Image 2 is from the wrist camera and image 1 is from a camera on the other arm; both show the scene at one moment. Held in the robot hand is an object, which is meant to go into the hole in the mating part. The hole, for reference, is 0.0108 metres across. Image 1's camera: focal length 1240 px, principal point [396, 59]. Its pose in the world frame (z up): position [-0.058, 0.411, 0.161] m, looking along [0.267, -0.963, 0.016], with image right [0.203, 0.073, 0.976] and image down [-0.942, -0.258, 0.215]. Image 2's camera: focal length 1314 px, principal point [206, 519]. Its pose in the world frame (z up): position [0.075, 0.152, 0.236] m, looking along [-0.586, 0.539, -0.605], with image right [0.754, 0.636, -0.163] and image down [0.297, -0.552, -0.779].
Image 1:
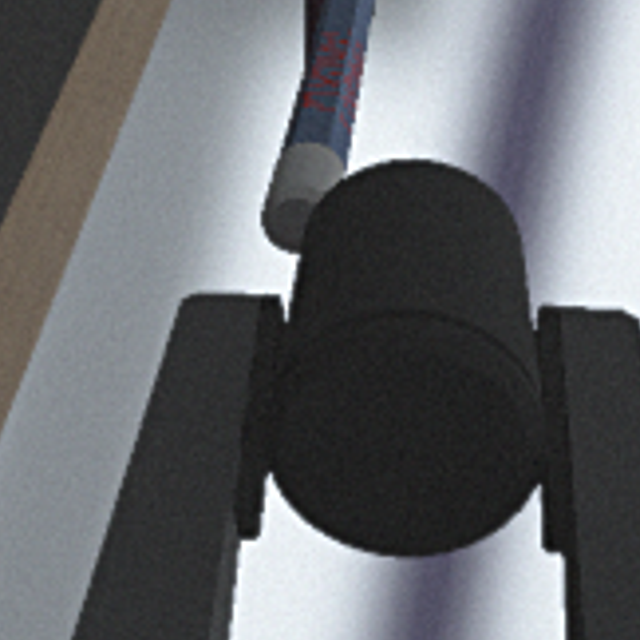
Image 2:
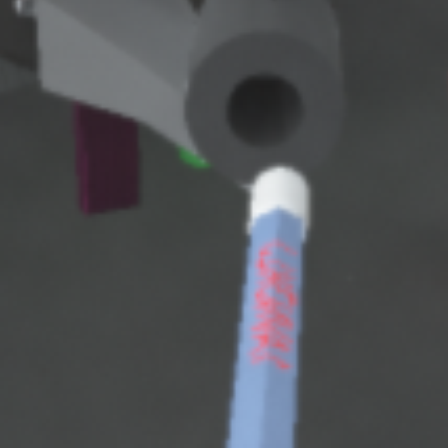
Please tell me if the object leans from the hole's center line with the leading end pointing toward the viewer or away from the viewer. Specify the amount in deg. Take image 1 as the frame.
2° toward

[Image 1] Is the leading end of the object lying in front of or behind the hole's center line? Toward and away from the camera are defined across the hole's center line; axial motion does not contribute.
in front

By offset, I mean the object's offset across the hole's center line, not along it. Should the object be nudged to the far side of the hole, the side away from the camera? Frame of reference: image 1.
Yes

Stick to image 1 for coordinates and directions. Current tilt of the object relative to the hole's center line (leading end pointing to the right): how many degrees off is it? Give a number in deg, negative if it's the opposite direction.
0
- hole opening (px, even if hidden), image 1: [411, 258]
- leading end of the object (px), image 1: [298, 225]
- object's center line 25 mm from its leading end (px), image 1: [320, 126]
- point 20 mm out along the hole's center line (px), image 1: [415, 167]
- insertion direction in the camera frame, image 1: [-0.03, 0.37, -0.93]
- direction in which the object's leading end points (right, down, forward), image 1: [-0.03, 0.34, -0.94]
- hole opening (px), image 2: [264, 111]
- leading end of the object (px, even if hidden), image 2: [280, 190]
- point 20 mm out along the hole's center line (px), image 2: [263, 175]
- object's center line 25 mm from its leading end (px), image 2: [274, 278]
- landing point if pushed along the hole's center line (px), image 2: [280, 188]
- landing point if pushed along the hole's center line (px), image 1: [297, 229]

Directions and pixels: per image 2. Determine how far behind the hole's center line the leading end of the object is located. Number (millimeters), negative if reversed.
12

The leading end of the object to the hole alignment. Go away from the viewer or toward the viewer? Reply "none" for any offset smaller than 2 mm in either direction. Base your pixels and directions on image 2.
toward
